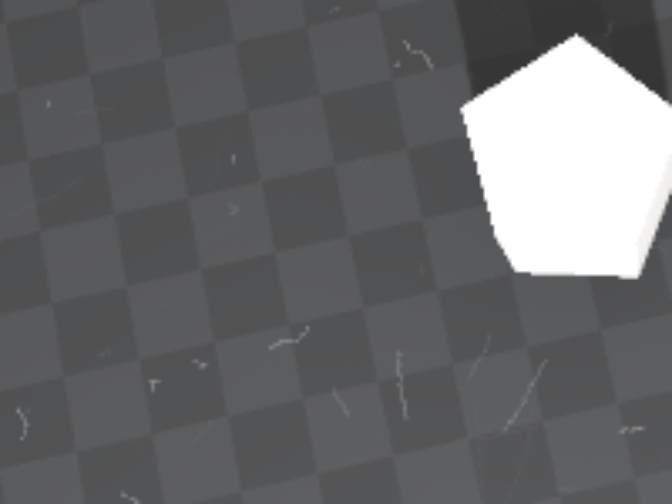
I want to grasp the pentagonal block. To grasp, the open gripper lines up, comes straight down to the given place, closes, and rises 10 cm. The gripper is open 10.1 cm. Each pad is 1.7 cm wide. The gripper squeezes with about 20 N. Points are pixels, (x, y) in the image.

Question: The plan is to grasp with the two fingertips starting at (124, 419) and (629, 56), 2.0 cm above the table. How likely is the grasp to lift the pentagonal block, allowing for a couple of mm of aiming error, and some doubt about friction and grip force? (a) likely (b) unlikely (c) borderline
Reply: a
